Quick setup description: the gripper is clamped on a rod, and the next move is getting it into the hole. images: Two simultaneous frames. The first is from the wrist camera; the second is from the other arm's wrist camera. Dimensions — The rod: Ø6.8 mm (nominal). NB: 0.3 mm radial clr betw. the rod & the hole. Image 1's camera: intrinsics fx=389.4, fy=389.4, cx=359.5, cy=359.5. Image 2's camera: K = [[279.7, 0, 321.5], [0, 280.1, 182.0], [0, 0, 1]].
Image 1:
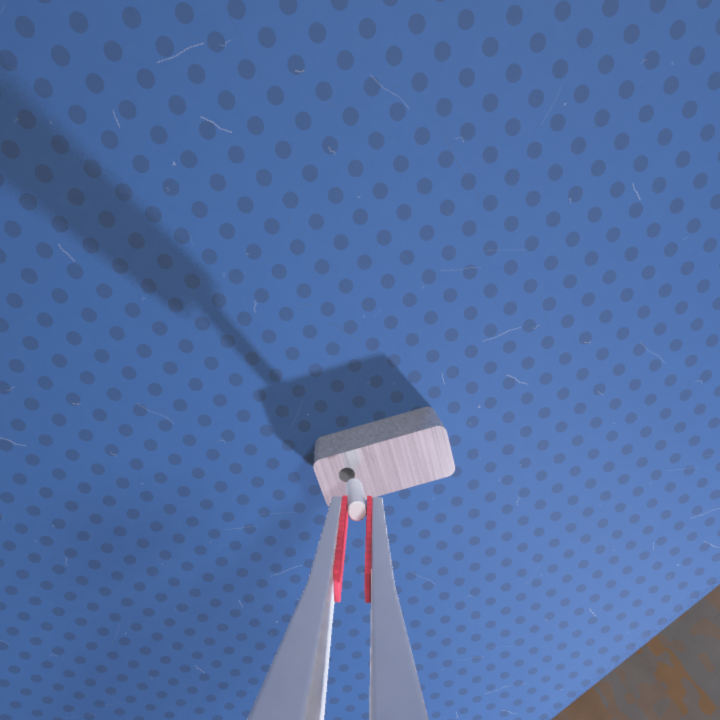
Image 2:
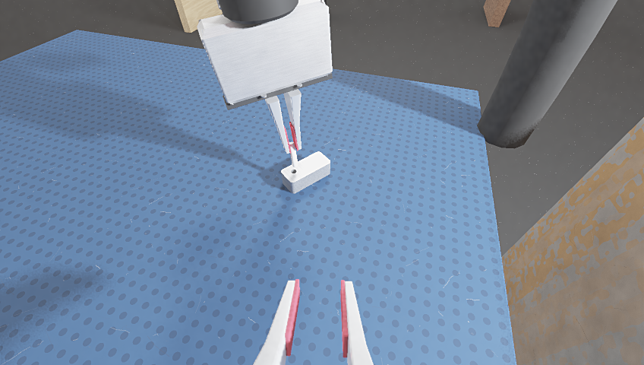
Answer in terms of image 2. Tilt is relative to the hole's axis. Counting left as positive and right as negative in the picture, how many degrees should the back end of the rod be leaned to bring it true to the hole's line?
-5°

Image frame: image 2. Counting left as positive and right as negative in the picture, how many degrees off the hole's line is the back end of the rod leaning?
5°

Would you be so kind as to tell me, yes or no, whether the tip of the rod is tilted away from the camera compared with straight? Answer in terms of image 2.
No

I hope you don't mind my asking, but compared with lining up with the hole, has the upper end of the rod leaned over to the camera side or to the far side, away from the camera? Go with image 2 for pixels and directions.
Far side

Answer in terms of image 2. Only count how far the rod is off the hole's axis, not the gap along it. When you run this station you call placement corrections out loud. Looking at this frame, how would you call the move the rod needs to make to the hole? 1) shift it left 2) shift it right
1

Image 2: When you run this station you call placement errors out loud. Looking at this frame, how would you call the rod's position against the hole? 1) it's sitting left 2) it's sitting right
2
